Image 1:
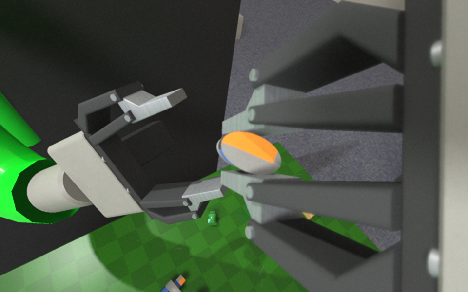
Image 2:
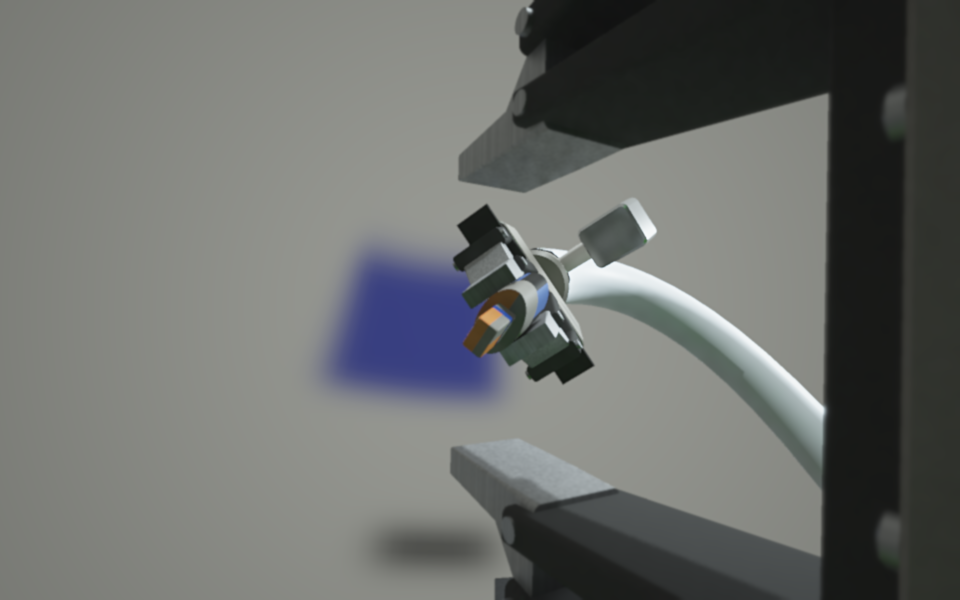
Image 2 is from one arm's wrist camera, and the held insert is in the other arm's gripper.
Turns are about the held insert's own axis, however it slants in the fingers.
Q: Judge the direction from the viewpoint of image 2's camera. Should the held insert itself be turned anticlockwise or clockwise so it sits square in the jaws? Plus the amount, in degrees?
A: Clockwise, 21 degrees

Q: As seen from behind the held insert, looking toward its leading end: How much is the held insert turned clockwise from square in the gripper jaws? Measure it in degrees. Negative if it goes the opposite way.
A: 21

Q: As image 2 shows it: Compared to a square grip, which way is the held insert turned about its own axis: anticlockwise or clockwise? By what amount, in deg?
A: Anticlockwise, 21 degrees

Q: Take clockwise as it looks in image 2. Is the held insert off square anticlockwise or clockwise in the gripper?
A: Anticlockwise
